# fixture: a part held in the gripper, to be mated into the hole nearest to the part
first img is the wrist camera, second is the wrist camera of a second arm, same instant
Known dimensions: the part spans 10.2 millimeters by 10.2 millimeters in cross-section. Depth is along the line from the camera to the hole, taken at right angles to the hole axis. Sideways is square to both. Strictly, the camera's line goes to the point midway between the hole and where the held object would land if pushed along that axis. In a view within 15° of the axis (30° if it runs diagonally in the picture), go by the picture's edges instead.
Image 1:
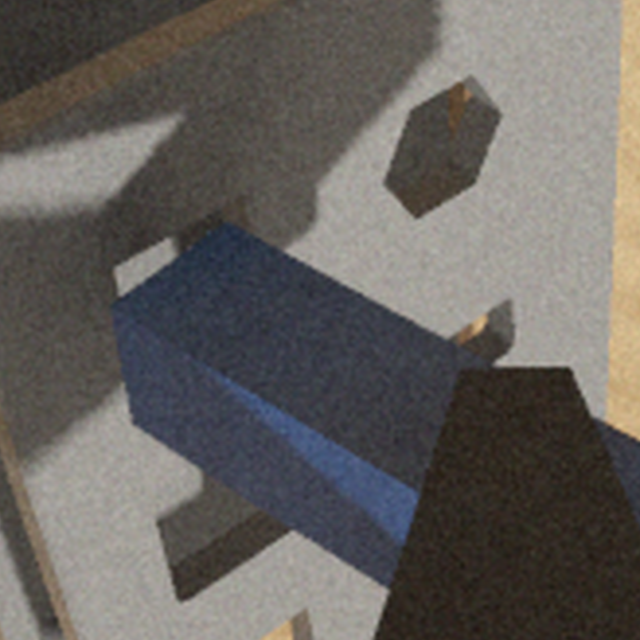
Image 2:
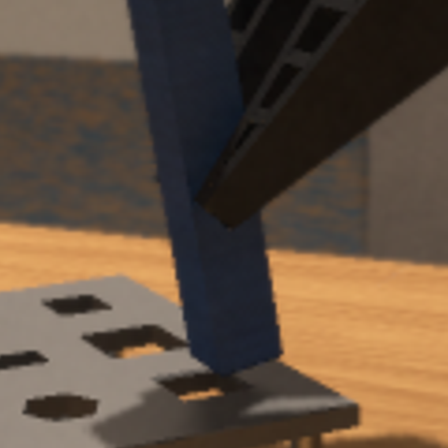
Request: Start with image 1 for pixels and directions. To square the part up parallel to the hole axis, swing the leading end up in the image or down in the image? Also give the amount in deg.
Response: up, 9°

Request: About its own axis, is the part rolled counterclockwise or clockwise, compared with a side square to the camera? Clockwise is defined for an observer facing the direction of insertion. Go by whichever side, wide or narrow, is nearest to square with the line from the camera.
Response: clockwise

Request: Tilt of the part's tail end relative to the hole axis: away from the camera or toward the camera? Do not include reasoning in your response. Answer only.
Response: away

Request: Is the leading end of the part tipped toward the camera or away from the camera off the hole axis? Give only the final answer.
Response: toward

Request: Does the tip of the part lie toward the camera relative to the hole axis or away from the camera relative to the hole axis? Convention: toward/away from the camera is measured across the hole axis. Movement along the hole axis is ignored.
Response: toward
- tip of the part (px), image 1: [172, 319]
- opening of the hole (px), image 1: [195, 294]
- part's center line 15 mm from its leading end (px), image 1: [352, 427]
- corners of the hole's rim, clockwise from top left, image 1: [118, 272], [248, 199], [265, 313], [144, 386]
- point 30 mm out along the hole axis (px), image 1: [504, 554]
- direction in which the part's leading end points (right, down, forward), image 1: [-0.80, -0.36, 0.49]
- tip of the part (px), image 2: [237, 358]
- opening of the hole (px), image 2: [202, 382]
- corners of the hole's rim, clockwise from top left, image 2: [154, 377], [216, 366], [251, 387], [186, 398]
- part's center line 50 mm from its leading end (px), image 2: [179, 24]
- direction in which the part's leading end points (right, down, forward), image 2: [0.17, 0.94, 0.28]
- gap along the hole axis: 4.0 mm
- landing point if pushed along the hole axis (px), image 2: [237, 384]
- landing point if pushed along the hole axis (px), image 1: [138, 288]
